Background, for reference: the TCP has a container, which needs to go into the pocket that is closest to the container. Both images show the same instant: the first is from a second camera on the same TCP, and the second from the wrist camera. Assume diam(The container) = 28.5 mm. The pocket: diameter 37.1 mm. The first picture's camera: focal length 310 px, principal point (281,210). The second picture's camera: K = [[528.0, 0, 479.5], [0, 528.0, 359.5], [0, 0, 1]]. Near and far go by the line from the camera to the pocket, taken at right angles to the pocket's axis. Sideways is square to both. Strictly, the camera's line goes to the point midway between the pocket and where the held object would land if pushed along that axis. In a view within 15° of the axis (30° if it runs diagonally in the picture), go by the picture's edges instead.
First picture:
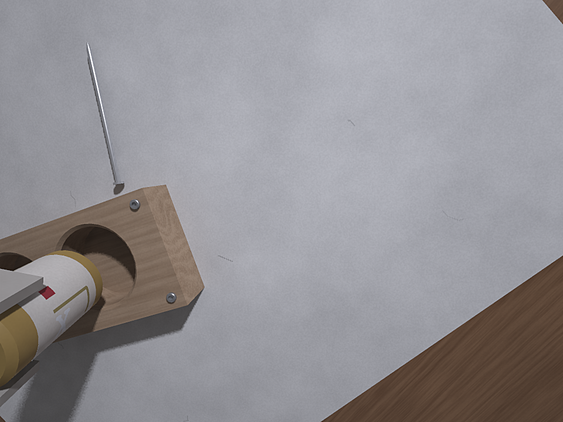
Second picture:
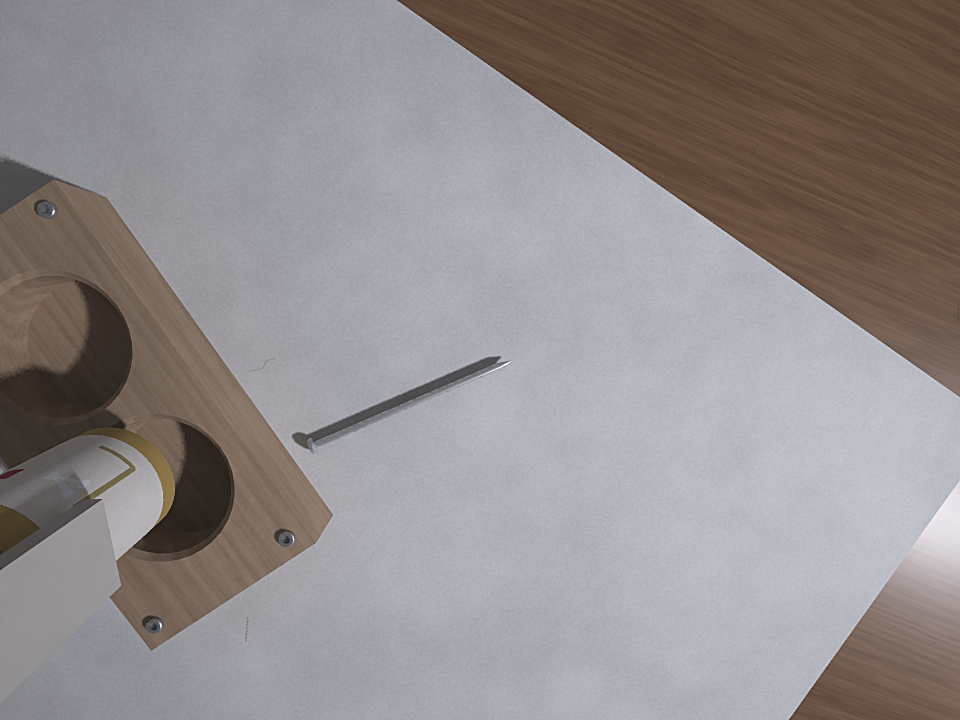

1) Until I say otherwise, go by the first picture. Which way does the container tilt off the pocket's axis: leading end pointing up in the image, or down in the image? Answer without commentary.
up
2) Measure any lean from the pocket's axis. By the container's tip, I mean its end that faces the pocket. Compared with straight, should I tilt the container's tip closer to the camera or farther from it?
Closer to the camera.
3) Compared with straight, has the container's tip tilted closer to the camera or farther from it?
Farther from the camera.
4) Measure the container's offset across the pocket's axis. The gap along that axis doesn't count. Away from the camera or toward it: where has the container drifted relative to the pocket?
Away from it
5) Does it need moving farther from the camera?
No.
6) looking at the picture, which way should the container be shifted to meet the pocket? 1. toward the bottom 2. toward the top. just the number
2
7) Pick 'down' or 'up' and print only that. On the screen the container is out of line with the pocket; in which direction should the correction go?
up
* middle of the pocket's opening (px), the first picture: (94,267)
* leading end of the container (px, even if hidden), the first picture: (71,279)
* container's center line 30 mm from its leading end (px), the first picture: (13,319)
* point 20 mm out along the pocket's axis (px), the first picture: (56,285)
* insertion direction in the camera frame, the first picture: [0.13, -0.15, 0.98]
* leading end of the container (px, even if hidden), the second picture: (122,477)
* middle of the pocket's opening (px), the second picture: (157,488)
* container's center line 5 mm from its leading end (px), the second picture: (108,487)
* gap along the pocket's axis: 6.2 mm
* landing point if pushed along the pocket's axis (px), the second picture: (137,470)
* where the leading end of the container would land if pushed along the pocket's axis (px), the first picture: (82,274)
